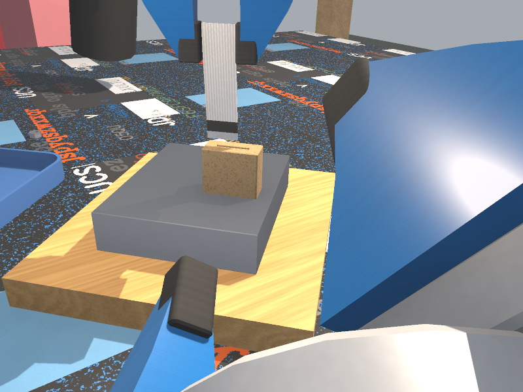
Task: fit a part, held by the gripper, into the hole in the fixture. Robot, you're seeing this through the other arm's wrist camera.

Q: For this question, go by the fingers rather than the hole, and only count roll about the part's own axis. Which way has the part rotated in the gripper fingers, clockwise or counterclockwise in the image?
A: Clockwise
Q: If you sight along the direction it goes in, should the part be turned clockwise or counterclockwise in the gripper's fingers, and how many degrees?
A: Counterclockwise, 9.7 degrees
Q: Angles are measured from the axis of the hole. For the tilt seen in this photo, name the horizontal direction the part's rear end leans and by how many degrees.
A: Left, 1.6°
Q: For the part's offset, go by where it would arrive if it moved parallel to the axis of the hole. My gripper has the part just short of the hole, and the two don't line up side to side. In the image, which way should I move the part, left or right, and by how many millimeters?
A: Right, 5.2 mm
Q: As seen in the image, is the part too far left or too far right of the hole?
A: Too far left
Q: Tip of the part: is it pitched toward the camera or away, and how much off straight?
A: Away, 5.5°
